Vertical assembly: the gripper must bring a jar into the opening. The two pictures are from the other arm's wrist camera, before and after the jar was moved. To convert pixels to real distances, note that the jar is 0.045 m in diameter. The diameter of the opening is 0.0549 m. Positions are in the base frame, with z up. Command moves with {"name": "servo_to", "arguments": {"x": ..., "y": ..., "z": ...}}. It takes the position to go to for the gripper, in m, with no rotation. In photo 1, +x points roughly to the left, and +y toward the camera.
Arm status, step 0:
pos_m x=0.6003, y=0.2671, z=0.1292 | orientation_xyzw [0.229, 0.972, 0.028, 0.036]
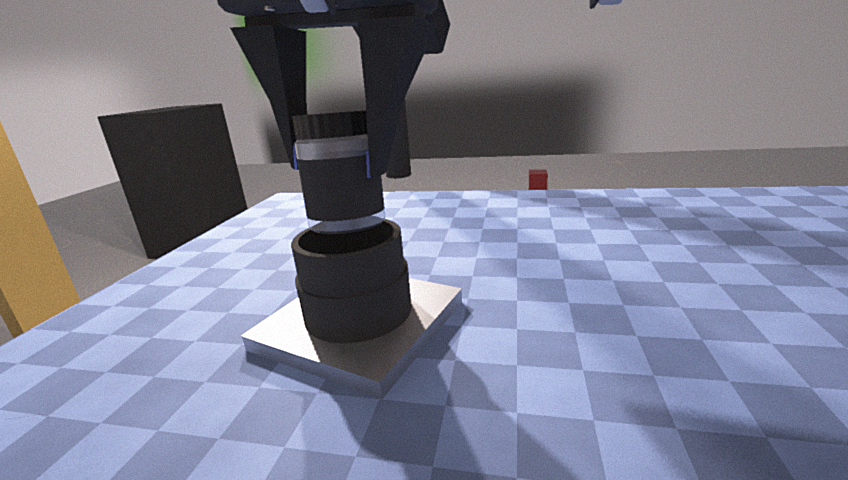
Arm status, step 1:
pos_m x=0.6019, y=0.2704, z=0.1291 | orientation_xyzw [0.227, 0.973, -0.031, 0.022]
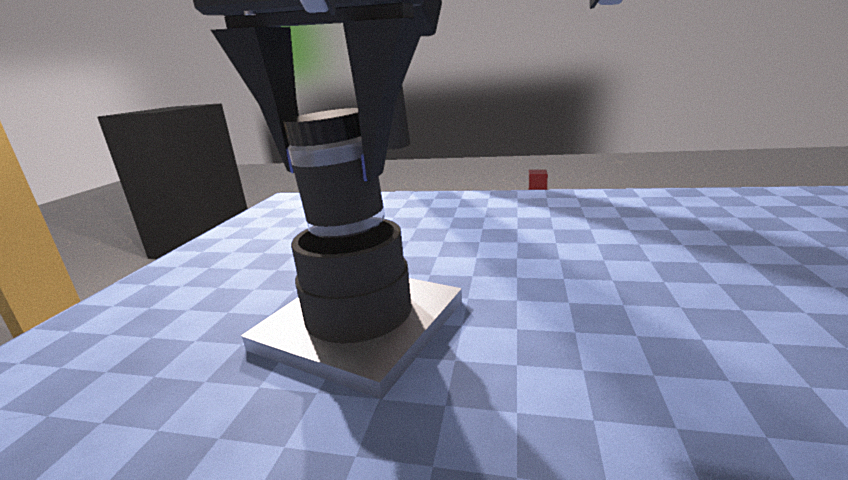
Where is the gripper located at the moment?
x=0.6019, y=0.2704, z=0.1291
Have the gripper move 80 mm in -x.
{"name": "servo_to", "arguments": {"x": 0.5219, "y": 0.2704, "z": 0.1291}}
